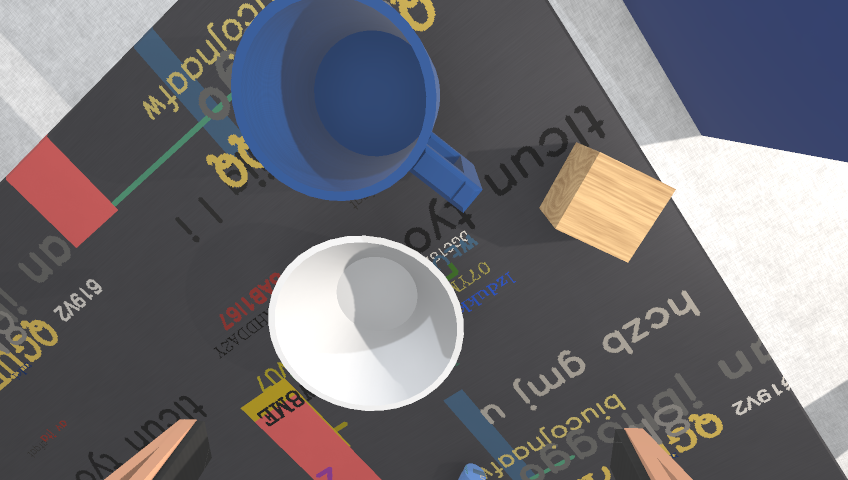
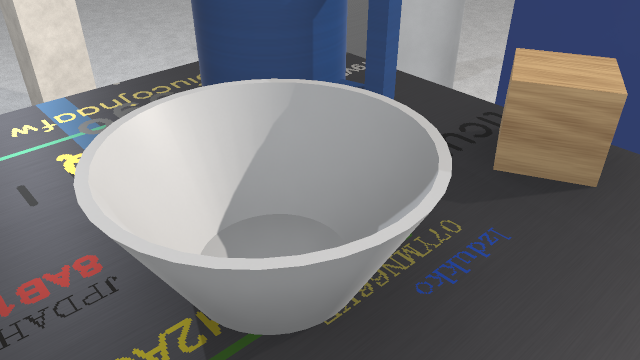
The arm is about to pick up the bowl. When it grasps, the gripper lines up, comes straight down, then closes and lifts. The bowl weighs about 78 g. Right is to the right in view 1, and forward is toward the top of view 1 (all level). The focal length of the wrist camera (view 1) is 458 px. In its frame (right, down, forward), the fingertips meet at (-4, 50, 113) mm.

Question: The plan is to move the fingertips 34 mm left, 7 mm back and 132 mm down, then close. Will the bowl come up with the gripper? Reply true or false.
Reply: true

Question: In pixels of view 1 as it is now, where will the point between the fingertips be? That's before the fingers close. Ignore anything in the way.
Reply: (362, 268)

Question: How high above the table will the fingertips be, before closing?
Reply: 35 mm

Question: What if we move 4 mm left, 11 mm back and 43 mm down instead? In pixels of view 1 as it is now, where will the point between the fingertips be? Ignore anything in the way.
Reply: (404, 378)
